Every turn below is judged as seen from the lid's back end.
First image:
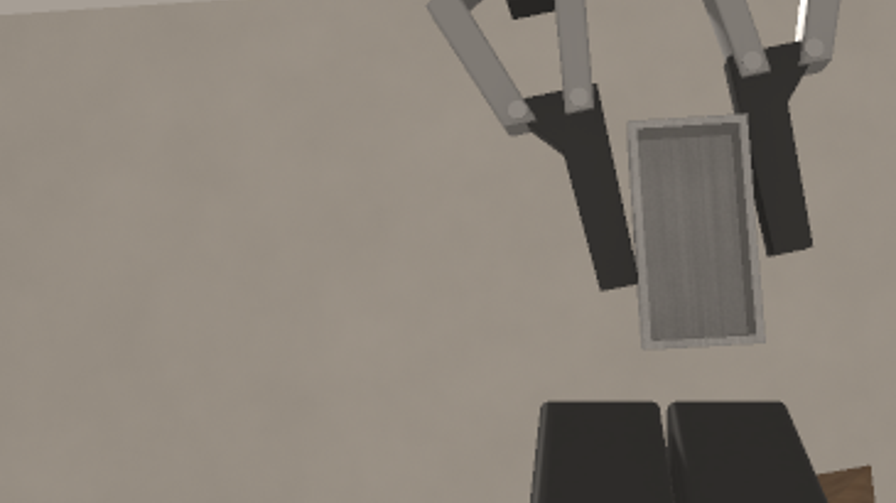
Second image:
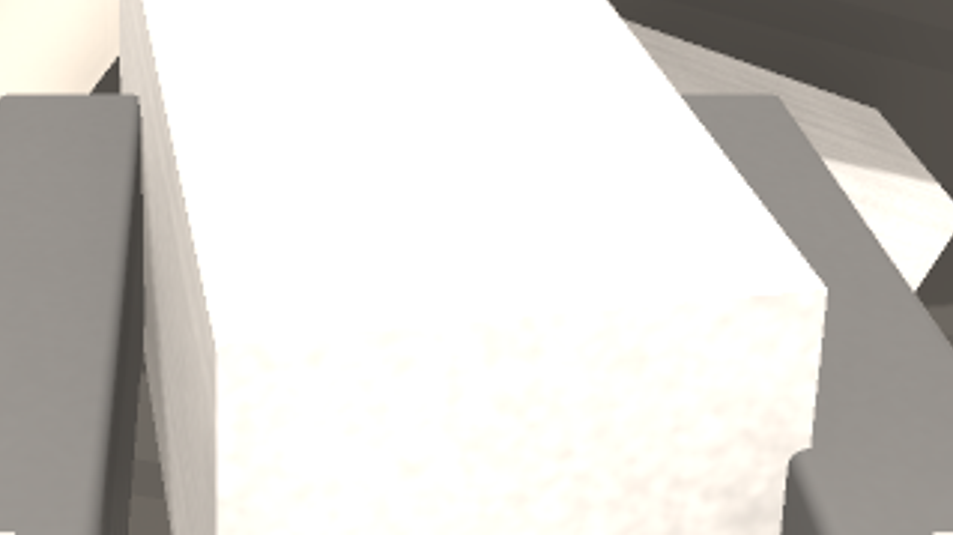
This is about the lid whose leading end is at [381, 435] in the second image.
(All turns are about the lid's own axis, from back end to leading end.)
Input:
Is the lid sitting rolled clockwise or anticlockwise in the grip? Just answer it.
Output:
anticlockwise
